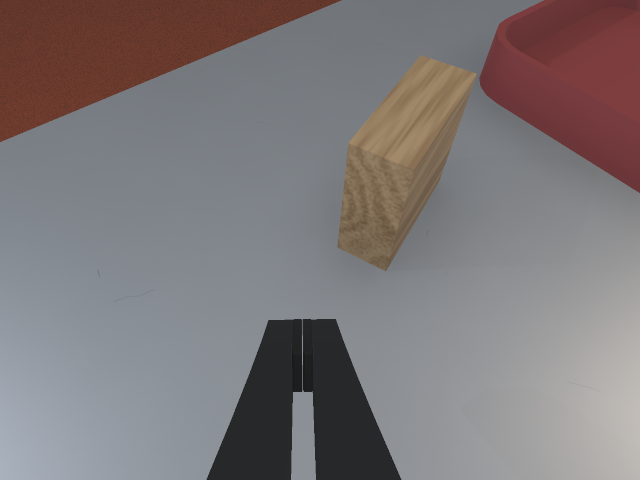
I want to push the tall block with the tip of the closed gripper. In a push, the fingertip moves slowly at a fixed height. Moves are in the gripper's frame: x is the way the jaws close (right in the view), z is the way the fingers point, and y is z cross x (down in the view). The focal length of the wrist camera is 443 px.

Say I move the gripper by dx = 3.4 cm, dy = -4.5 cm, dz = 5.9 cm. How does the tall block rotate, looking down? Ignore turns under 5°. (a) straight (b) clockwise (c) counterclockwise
a
